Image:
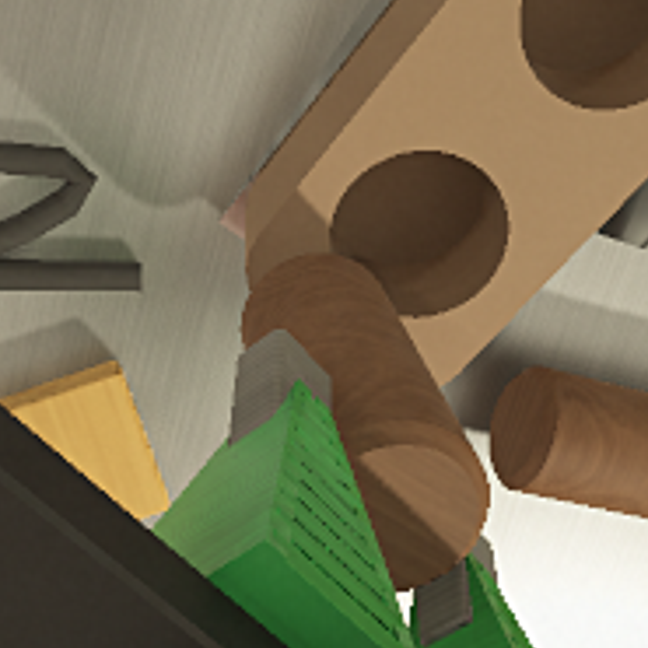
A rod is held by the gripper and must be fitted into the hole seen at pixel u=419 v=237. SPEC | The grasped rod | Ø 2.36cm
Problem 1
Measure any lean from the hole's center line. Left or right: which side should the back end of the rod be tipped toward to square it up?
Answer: Left
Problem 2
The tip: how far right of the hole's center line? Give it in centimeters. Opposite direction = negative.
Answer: -1.84
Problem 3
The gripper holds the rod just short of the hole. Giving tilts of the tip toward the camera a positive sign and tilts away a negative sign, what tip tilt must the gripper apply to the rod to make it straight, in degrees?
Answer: +4°
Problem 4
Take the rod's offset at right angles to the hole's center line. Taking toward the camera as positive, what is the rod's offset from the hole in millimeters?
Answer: -9.5 mm
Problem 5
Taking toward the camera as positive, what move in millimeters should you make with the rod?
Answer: 9.5 mm
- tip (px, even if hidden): (314, 320)
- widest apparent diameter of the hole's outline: 182 px
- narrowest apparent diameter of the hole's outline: 164 px
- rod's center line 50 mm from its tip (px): (378, 483)
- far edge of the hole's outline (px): (431, 315)
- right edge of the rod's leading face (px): (373, 304)
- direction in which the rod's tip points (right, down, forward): [-0.15, -0.47, 0.87]
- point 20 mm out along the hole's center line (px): (437, 296)
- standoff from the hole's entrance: 0.15 cm
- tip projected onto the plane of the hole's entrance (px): (313, 315)
